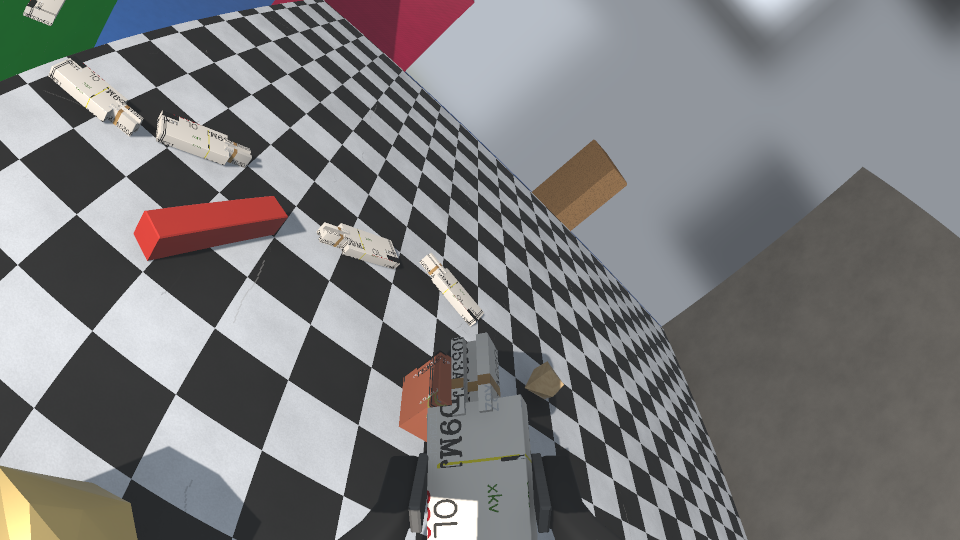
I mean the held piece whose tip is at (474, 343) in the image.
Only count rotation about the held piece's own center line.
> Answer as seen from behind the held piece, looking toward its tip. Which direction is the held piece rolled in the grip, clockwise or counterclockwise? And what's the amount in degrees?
17 degrees counterclockwise
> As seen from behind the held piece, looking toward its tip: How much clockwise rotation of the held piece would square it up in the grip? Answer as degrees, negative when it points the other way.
17
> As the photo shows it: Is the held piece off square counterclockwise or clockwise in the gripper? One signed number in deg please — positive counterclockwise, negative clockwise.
17
